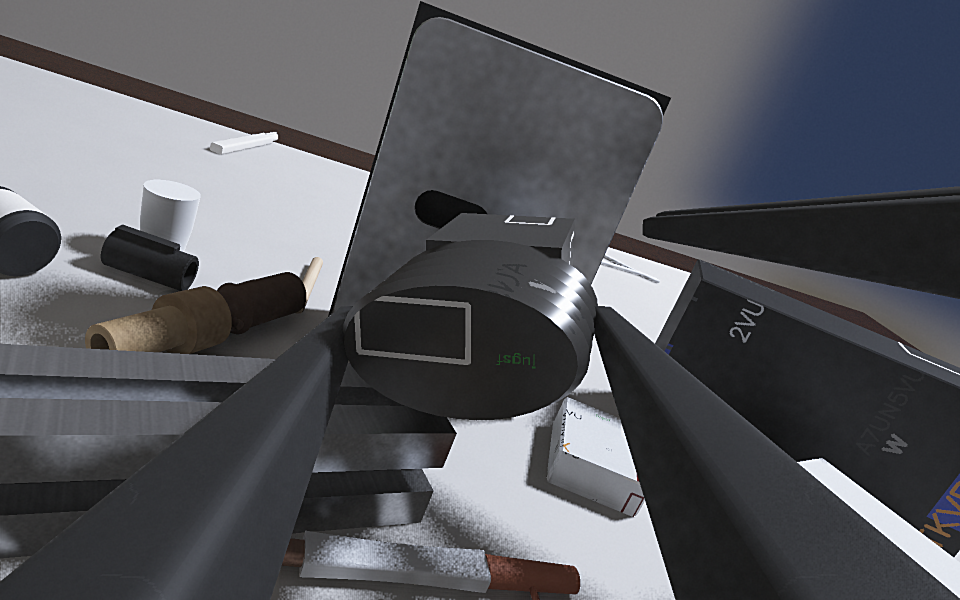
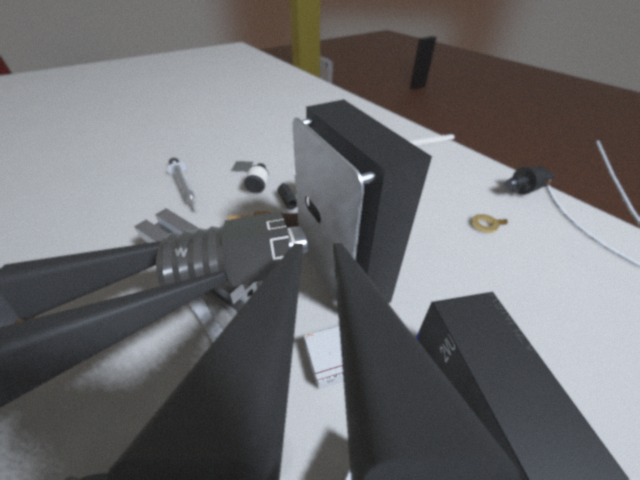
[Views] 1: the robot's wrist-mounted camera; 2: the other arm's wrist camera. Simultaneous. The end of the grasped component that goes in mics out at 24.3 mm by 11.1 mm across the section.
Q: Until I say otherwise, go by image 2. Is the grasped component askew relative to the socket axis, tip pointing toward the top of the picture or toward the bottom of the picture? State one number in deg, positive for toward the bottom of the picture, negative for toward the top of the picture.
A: 9

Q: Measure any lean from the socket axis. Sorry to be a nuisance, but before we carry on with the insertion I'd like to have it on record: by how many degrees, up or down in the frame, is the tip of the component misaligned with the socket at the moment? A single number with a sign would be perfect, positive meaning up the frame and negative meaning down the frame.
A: -9°

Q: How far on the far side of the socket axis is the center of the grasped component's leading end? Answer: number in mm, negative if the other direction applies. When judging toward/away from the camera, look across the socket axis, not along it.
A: -16.8

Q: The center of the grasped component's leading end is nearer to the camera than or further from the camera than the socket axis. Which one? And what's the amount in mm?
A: 16.8 mm nearer

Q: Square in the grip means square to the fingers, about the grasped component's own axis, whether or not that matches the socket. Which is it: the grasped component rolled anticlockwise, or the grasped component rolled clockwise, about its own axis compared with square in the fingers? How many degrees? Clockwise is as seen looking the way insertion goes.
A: 0°

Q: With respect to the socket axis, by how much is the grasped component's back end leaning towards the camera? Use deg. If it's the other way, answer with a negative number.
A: -10

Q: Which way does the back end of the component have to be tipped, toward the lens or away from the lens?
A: Toward the lens

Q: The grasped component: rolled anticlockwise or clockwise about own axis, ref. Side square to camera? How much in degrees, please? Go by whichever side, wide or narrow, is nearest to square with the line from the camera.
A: 25° clockwise

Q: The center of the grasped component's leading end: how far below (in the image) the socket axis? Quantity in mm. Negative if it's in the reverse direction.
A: 16.4

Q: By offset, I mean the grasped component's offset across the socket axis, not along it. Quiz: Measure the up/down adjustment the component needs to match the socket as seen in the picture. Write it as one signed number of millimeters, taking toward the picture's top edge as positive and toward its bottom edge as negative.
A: +16.4 mm

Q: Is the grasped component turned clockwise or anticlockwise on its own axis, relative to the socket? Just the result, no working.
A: anticlockwise

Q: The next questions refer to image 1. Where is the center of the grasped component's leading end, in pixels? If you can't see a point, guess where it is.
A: (521, 255)

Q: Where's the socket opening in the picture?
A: (451, 214)

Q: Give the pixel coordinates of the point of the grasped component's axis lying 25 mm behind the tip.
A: (507, 277)

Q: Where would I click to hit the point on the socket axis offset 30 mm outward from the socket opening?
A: (447, 242)

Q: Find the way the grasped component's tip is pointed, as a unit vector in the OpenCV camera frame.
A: [0.22, -0.31, 0.93]

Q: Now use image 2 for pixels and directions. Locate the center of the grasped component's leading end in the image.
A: (304, 238)

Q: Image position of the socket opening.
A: (312, 209)

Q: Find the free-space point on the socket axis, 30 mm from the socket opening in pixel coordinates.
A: (271, 222)

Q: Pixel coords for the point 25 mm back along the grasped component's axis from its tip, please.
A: (263, 245)

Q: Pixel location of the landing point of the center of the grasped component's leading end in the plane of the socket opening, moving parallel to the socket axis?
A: (328, 230)

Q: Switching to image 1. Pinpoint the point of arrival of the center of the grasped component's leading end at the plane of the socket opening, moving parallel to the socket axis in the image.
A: (518, 238)

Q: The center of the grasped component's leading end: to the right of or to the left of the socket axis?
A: right
